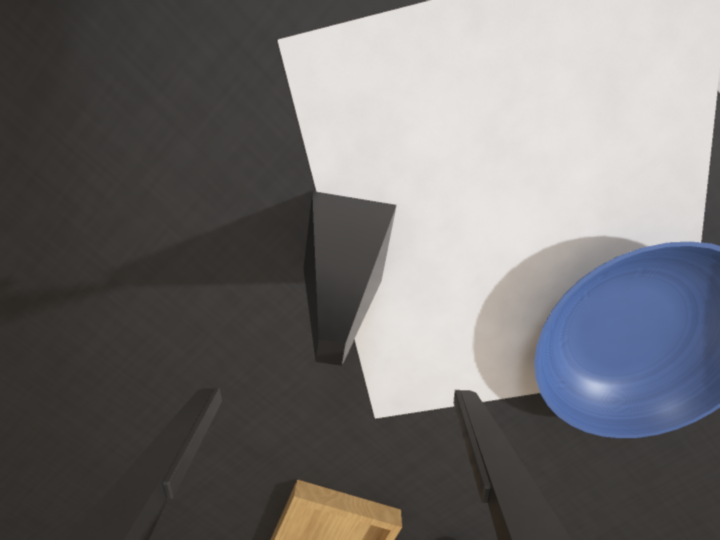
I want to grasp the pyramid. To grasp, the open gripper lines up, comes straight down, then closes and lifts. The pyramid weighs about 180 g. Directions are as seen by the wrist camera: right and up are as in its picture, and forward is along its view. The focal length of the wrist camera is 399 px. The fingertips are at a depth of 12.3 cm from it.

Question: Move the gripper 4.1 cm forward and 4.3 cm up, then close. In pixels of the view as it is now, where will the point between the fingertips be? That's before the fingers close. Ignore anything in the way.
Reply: (342, 259)

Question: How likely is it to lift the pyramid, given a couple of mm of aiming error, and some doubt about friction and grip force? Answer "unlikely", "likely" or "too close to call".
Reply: unlikely

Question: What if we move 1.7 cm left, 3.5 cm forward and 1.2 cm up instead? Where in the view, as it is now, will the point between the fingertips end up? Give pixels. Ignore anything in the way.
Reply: (298, 336)

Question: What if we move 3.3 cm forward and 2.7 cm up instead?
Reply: (340, 299)

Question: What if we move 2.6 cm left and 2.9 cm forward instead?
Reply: (272, 370)

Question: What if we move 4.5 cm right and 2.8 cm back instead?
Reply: (517, 432)

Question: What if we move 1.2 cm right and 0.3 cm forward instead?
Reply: (375, 391)

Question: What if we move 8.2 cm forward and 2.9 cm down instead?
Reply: (345, 400)

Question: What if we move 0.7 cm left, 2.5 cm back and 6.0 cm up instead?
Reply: (302, 184)
